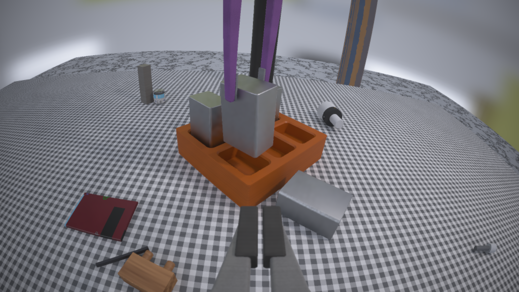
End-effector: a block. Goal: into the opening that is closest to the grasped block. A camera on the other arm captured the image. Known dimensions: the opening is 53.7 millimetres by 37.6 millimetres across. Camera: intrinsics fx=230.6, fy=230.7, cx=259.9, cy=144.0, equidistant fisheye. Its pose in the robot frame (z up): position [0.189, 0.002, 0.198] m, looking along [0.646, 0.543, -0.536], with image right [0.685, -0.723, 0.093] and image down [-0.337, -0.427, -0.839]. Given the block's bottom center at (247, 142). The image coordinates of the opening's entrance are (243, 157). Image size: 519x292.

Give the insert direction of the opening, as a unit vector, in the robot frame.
[0.00, 0.00, -1.00]

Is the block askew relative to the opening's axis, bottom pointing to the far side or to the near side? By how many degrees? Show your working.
If it were straight, the block would be seen about 58° from end-on
It's seen about 54° from end-on
Its top leans 58 - 54 = 4° to the near side, so its bottom points to the far side
Answer: Far side, 4°

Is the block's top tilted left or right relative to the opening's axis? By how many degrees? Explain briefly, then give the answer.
Bottom at (247, 142)
50 mm back along its center line: (248, 102)
If it were straight, that would be at (251, 101)
The difference has a component of 2.9 px left
At about 0.99 px/mm, that's 2.9 / 0.99 = 2.9 mm
Its top leans asin(2.9 / 50) = 3° that way, so its bottom points right
Answer: Left, 3°

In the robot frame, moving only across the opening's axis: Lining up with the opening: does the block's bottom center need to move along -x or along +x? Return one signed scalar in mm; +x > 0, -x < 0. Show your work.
Move right ≈ -3.9 mm, along [0.70, -0.72, 0.00]
Move to the far side ≈ -2.7 mm, along [0.72, 0.70, 0.00]
x: -3.9 × 0.7 + -2.7 × 0.72 = -4.7 mm
Answer: -4.7

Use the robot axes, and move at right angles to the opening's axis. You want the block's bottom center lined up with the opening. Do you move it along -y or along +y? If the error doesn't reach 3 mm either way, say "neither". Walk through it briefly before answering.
Move right ≈ -3.9 mm, along [0.70, -0.72, 0.00]
Move to the far side ≈ -2.7 mm, along [0.72, 0.70, 0.00]
y: -3.9 × -0.72 + -2.7 × 0.7 = 0.9 mm
Answer: neither

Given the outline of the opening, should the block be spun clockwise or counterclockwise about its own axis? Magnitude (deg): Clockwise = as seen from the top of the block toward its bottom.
Clockwise, 5°
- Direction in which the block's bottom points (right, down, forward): [-0.03, 0.81, 0.59]
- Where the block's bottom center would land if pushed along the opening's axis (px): (246, 156)
